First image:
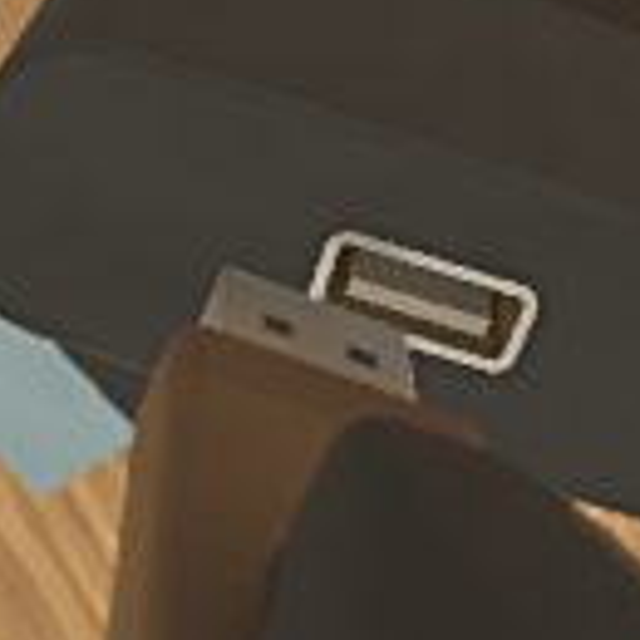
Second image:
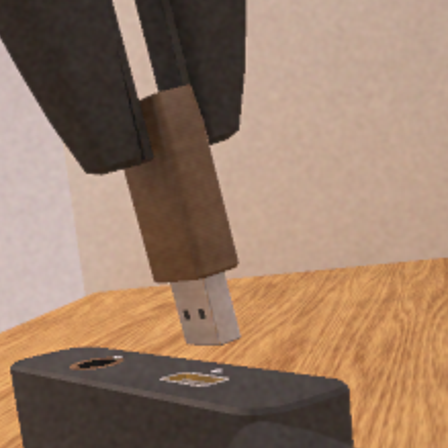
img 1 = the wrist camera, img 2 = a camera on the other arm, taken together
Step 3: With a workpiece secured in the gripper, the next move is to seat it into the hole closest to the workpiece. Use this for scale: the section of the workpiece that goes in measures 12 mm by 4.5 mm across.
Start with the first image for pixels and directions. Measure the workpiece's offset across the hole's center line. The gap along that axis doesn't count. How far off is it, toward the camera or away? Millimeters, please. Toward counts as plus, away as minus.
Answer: +1.8 mm
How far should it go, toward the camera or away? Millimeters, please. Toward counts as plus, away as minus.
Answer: -1.8 mm
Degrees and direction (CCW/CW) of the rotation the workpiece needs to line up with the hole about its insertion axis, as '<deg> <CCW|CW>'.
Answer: 6 CCW
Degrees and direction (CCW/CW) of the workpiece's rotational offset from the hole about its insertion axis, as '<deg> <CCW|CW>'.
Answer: 6 CW
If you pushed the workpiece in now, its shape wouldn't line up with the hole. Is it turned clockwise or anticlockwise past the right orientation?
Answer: It's turned clockwise past it.
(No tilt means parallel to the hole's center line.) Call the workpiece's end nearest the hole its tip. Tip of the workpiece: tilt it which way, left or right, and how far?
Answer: 6° to the right
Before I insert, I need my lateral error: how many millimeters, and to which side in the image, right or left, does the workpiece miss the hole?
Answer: 7.3 mm, left
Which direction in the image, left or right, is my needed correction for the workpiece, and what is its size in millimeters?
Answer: Right, 7.3 mm
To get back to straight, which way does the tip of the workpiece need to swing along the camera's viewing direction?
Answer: Toward the camera
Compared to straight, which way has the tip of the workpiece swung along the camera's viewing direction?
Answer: Away from the camera
